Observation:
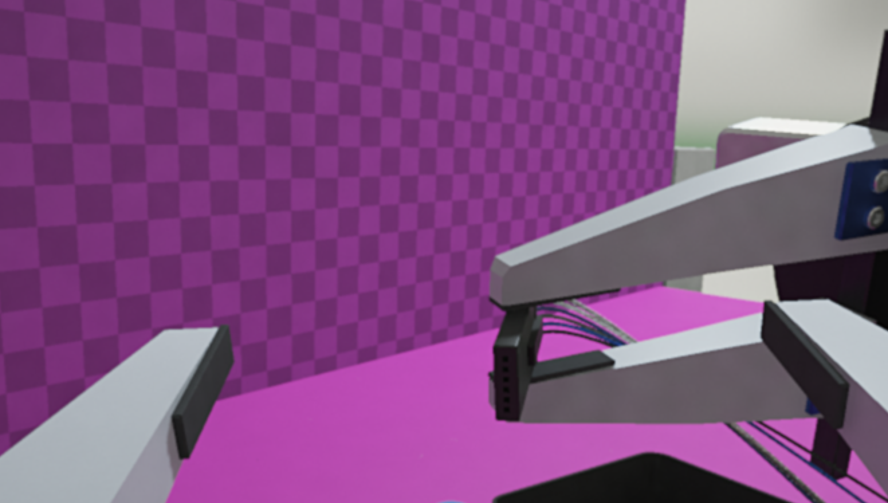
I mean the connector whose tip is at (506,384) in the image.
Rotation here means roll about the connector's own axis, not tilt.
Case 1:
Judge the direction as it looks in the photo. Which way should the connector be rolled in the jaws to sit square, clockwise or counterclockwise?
clockwise

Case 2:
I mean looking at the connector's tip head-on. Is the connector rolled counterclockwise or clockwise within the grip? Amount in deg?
3° counterclockwise

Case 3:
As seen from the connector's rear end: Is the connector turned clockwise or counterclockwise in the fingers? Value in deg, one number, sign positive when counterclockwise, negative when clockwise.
-3

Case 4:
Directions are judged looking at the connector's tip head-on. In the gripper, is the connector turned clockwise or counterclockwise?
counterclockwise
